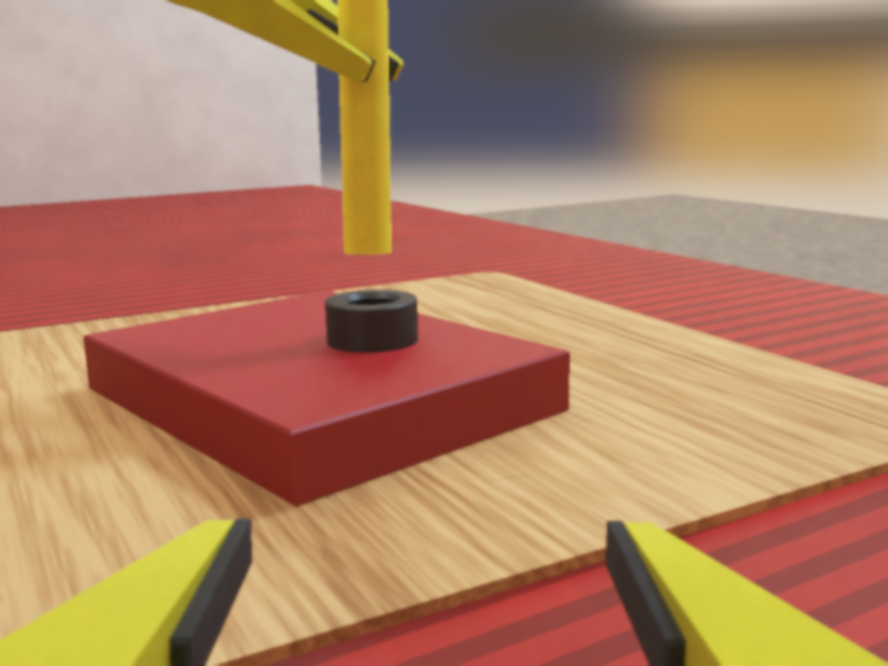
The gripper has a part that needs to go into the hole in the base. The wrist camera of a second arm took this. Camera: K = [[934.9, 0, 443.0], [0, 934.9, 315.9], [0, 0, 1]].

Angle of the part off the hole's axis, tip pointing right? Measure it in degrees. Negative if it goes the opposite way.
-1

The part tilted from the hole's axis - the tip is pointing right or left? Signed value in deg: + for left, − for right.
1

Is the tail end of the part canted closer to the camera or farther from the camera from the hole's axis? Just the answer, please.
farther

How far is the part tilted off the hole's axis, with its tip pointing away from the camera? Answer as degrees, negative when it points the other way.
-3

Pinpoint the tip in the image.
(367, 251)

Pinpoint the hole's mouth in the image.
(371, 298)

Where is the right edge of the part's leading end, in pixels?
(391, 251)

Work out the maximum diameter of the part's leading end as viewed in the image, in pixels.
47

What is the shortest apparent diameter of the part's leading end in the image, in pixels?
6

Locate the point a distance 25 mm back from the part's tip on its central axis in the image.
(365, 160)

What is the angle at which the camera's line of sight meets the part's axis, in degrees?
83

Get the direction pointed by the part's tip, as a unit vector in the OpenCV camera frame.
[0.01, 0.98, 0.19]

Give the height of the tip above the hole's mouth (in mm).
13.4

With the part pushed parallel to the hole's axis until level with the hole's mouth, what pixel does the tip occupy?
(369, 299)

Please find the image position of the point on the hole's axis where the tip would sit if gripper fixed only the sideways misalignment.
(369, 251)
